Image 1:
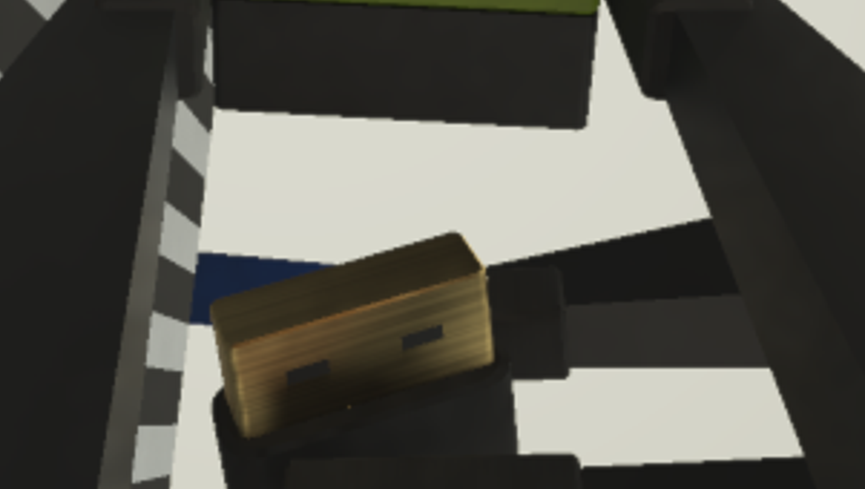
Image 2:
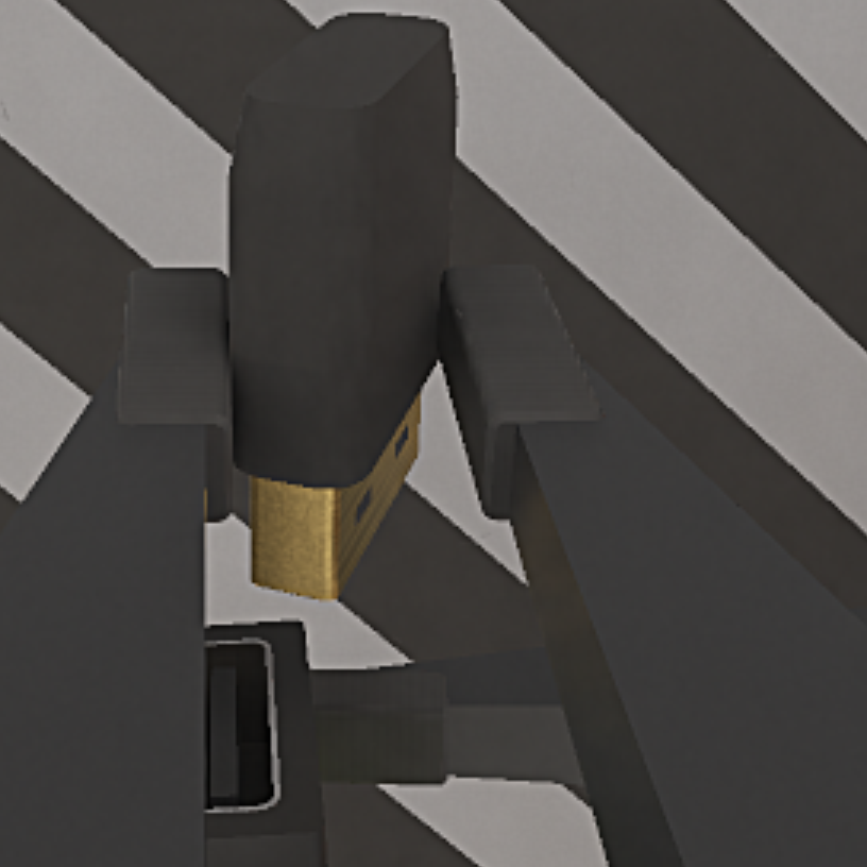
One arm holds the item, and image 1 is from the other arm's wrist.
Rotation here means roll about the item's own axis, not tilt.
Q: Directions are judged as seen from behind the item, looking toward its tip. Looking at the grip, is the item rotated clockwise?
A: yes
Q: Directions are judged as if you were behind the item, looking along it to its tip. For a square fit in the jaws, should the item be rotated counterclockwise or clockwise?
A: counterclockwise
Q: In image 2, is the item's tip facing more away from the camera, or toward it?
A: away
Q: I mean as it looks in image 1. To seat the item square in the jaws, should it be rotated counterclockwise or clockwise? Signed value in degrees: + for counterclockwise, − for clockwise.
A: -22
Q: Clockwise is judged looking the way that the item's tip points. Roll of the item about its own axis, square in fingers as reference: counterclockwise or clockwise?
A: clockwise
